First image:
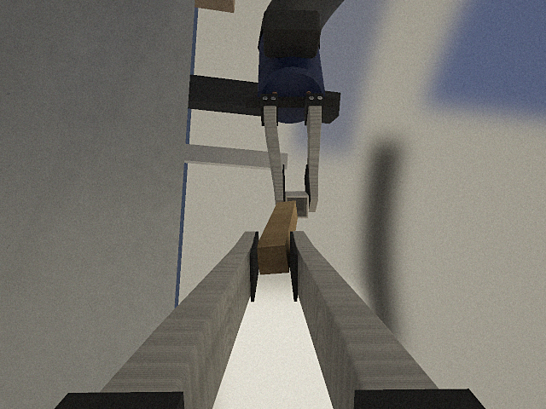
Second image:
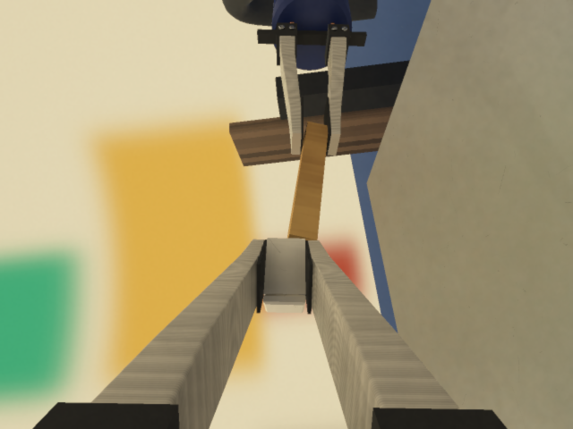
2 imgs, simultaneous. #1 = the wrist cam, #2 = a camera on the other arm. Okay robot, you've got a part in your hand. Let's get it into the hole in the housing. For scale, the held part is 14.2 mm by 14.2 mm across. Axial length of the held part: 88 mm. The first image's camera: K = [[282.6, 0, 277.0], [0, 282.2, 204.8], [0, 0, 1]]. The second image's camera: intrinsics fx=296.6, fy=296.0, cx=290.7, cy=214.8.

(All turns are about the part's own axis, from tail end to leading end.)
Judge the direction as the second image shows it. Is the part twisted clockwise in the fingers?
Yes
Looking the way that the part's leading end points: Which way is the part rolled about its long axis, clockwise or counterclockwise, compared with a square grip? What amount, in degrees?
8° counterclockwise
